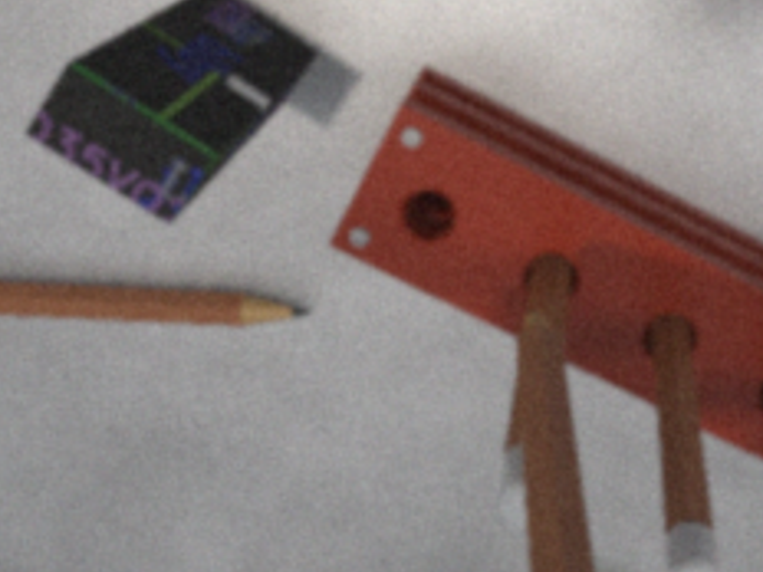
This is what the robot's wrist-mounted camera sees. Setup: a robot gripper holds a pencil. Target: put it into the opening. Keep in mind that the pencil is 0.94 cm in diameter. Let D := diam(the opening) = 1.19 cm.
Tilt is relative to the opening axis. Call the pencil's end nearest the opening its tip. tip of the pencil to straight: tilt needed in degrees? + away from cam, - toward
-2°
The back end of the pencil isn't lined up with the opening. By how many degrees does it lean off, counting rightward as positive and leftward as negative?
+5°
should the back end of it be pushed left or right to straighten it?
left
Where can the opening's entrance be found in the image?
(428, 216)
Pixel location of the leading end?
(535, 311)
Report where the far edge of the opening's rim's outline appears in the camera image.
(422, 240)
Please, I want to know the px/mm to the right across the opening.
4.5
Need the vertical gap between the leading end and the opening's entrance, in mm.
40.4 mm
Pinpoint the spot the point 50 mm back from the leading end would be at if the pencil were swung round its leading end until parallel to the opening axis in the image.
(516, 439)
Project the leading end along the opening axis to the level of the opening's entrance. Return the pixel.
(545, 238)
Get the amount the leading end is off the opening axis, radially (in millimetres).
26.5 mm
